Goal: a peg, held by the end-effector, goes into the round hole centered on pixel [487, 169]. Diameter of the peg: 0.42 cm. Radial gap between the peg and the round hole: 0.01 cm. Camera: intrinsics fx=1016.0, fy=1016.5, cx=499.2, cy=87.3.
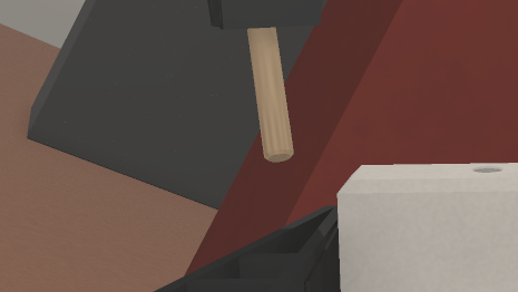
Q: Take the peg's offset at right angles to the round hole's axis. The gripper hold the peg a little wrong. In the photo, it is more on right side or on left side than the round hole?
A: Left side

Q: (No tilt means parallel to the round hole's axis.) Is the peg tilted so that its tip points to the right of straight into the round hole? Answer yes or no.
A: yes

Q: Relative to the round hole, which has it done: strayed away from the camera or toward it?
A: toward

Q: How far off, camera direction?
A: 8.4 mm too close to the camera.

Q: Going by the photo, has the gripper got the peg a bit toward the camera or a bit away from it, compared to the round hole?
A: A bit toward the camera, 8.4 mm.

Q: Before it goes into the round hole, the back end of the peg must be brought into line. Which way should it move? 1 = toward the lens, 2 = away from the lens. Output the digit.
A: 1

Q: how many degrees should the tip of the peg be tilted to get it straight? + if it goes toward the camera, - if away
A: -30°

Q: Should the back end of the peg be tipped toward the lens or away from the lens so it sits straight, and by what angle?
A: Toward the lens, 30°
